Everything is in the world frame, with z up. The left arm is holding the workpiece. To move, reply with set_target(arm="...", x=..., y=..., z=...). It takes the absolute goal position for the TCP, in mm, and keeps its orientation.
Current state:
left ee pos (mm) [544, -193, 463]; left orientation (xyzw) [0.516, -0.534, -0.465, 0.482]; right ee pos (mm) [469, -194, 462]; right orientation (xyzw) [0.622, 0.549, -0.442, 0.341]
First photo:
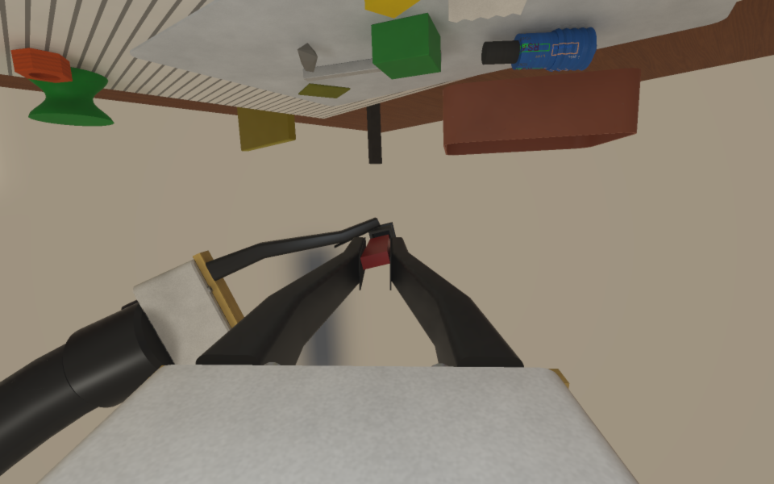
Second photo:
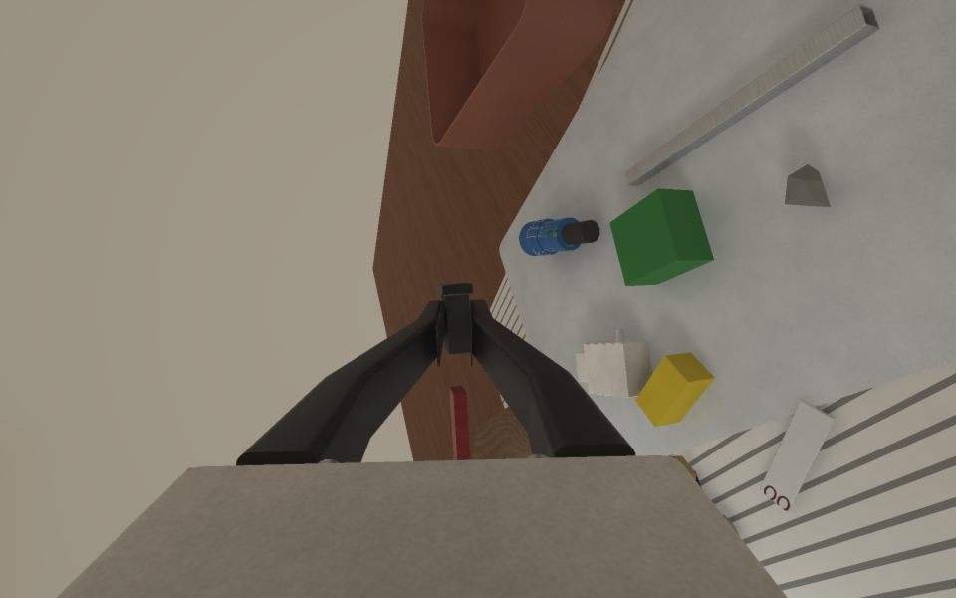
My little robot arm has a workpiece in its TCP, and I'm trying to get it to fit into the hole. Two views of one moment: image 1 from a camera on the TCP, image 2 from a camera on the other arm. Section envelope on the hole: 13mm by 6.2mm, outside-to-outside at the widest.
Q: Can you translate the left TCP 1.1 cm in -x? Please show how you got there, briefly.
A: Now at [544, -193, 463]
Move by [-11, 0, 0]
x: 544 - 11 = 533
y: -193 + 0 = -193
z: 463 + 0 = 463
Answer: set_target(arm="left", x=533, y=-193, z=463)
